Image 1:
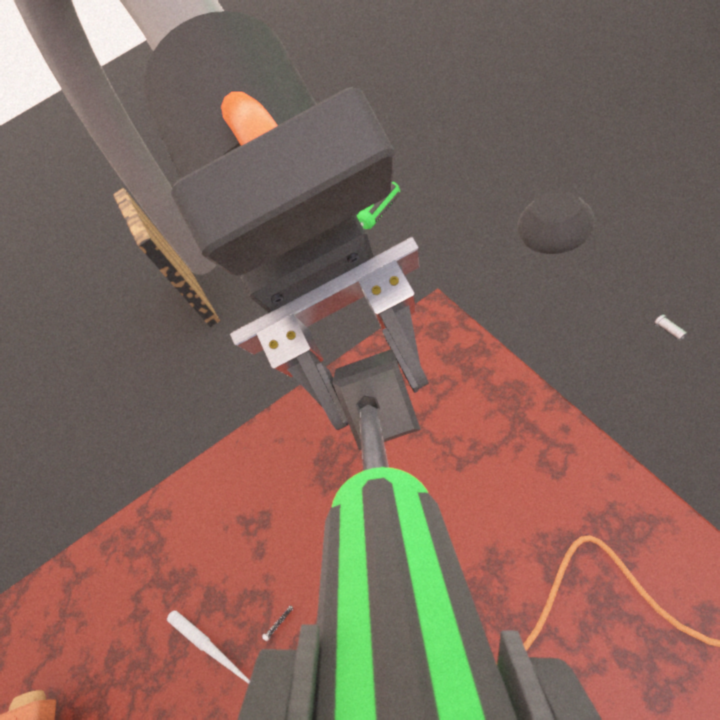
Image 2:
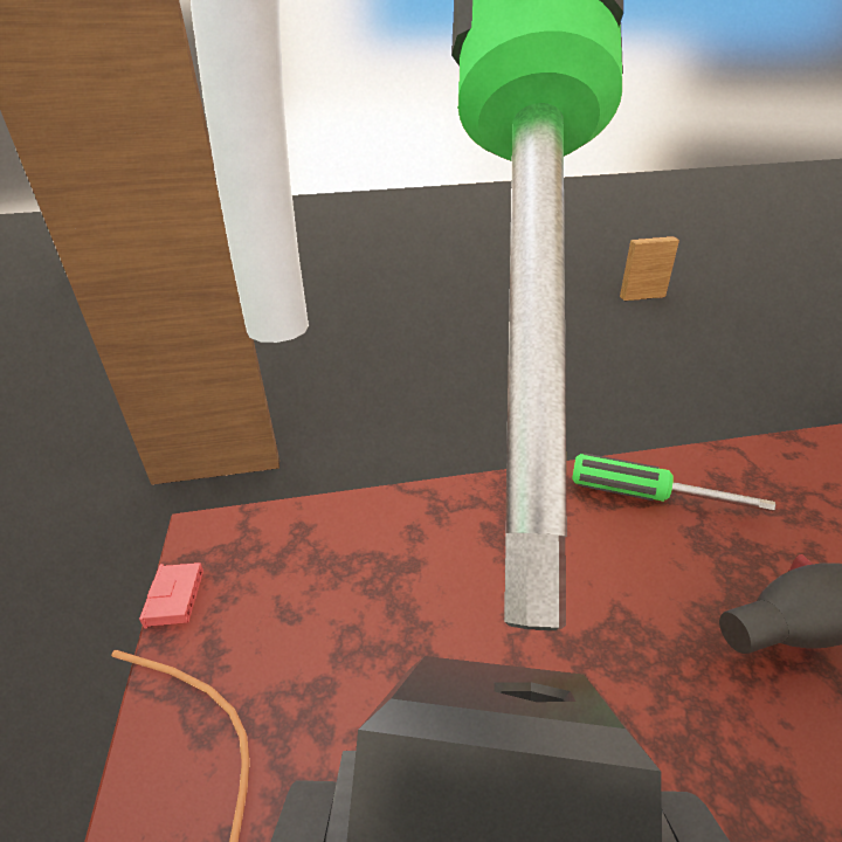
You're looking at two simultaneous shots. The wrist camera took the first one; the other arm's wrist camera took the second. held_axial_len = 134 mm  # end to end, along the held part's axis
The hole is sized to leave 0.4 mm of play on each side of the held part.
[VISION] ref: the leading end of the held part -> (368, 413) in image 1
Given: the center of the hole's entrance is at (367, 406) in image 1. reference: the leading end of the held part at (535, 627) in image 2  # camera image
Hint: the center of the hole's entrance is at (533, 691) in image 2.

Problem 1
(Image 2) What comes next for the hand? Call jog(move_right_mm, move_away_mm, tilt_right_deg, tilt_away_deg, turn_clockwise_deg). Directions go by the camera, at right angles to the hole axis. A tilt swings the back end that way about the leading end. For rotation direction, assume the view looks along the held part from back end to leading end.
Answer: jog(0.0, -0.3, 2, 0, -19)

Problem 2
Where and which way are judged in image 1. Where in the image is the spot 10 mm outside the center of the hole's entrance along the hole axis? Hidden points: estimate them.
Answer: (368, 415)

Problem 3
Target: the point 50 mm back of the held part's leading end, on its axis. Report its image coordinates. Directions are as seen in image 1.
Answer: (376, 475)

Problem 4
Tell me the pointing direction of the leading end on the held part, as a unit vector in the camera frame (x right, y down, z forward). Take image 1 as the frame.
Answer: [-0.03, -0.21, 0.98]

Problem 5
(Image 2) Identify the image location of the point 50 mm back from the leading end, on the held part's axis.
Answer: (537, 226)

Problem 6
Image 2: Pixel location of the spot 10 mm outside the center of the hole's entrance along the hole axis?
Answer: (536, 593)

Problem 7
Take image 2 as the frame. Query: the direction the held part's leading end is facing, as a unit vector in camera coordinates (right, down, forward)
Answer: [-0.05, 0.97, -0.24]

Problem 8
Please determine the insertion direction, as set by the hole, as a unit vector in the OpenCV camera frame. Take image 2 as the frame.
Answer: [-0.09, 0.97, -0.24]

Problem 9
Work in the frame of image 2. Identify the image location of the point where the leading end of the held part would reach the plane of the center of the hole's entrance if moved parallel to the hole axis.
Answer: (533, 690)

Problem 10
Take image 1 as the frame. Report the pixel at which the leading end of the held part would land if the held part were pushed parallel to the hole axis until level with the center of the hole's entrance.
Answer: (368, 407)

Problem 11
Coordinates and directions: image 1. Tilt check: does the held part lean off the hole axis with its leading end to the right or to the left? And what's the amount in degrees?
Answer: left, 1.8 deg

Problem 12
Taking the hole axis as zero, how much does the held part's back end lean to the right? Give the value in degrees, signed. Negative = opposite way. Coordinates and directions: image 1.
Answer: 1.8
